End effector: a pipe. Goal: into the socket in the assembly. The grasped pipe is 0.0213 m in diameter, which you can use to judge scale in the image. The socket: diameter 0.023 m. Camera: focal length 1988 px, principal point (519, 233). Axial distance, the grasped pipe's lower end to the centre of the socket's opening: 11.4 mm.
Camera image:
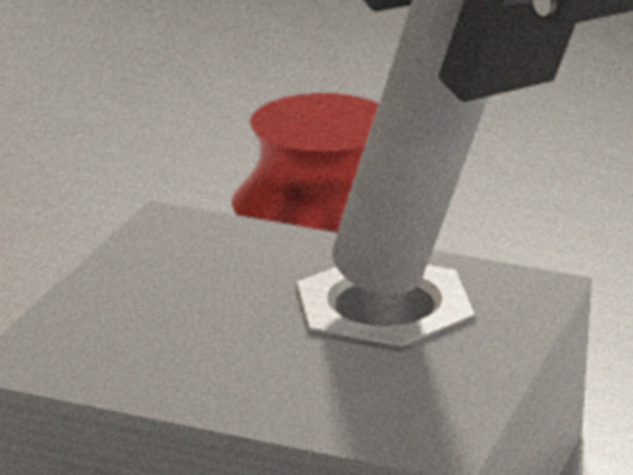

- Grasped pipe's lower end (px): (378, 261)
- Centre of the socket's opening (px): (384, 297)
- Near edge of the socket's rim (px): (384, 322)
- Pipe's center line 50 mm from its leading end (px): (438, 86)
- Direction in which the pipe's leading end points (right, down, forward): [-0.29, 0.74, 0.61]
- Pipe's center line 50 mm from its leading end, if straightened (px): (379, 53)
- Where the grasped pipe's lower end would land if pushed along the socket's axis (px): (377, 306)
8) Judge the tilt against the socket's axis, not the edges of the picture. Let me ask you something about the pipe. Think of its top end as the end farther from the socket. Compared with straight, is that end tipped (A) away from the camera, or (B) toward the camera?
B
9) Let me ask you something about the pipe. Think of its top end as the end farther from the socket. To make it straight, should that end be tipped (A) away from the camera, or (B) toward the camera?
A
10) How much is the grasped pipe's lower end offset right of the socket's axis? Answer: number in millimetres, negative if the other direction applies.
-1.6
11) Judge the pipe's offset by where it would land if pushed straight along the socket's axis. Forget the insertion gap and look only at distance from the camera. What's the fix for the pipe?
Move it away from the camera.
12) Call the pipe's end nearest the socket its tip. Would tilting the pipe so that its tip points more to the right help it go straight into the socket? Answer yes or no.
yes
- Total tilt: 19 deg
